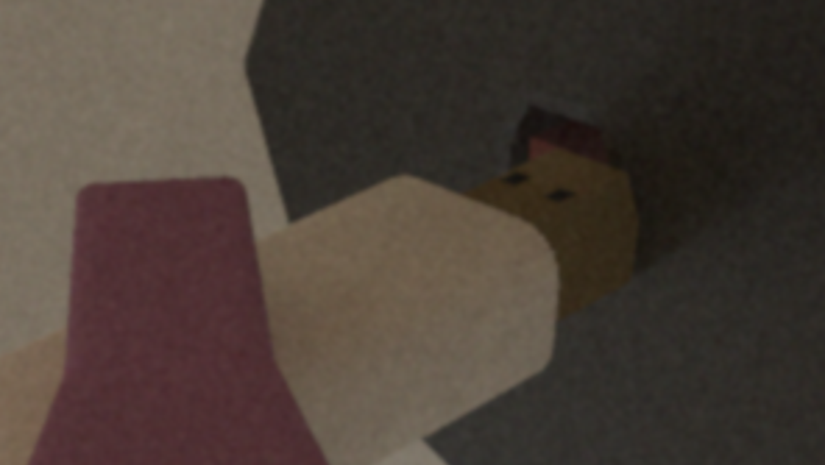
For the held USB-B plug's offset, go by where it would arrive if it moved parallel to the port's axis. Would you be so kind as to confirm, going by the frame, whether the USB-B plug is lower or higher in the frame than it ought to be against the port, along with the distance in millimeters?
Lower, 3.3 mm

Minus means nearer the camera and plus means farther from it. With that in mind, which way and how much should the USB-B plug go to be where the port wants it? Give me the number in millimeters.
+0.9 mm

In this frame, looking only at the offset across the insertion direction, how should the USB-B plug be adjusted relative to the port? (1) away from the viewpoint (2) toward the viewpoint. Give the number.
1

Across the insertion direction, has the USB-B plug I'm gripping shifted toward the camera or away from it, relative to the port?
It has shifted toward the camera.
